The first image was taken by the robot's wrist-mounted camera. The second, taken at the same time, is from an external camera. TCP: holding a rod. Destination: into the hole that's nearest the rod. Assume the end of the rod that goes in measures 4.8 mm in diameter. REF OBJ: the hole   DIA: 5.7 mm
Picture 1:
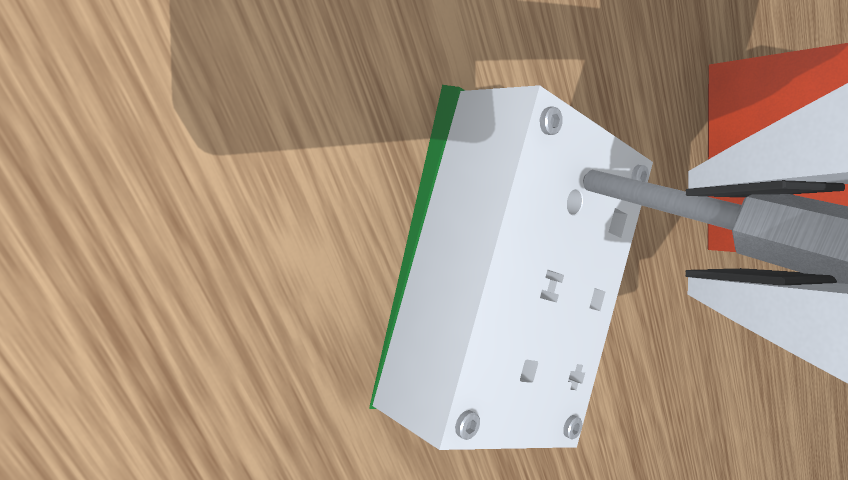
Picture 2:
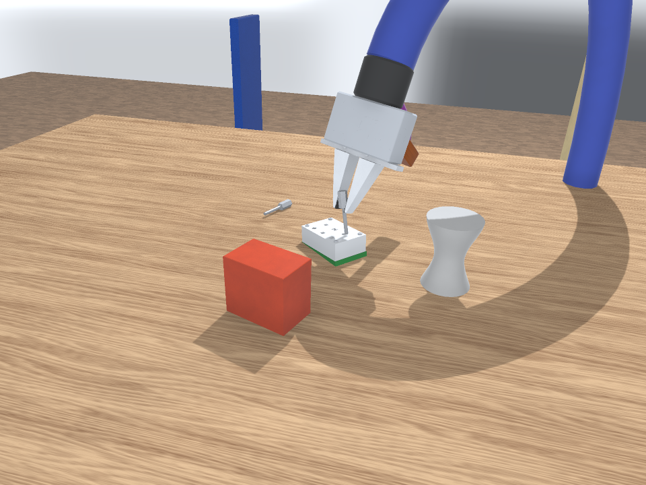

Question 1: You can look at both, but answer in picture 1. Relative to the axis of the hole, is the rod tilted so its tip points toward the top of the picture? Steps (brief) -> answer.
Tip at [587, 179]
30 mm back along its center line: [718, 212]
If it were straight, that would be at [725, 190]
The difference has a component of 22.8 px toward the bottom of the picture
At about 5.43 px/mm, that's 22.8 / 5.43 = 4.2 mm
Its tail end leans asin(4.2 / 30) = 8° that way, so its tip points toward the top of the picture
Answer: yes

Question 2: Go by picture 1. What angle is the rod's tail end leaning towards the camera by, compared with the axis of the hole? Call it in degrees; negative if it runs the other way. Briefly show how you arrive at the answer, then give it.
If it were straight, the rod would be seen about 55° from end-on
It's seen about 54° from end-on
Its tail end leans 55 - 54 = 1° nearer to the camera, so its tip points further from the camera
Answer: 1

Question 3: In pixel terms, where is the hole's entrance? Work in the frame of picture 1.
[575, 202]

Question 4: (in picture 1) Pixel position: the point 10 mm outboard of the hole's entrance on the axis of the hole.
[613, 206]

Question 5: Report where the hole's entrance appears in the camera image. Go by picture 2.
[343, 234]

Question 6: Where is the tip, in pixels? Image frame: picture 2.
[346, 234]

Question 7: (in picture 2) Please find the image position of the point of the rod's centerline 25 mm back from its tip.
[344, 215]

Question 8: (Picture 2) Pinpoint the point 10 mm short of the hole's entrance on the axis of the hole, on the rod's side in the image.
[343, 226]

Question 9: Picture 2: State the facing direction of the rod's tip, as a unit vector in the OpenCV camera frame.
[0.11, 0.95, 0.31]

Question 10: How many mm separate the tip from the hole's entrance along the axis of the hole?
1.7 mm

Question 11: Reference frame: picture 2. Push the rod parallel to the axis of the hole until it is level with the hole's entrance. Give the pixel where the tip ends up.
[346, 235]

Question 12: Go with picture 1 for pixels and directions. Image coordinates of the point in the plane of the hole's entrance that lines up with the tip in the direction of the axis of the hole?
[581, 178]
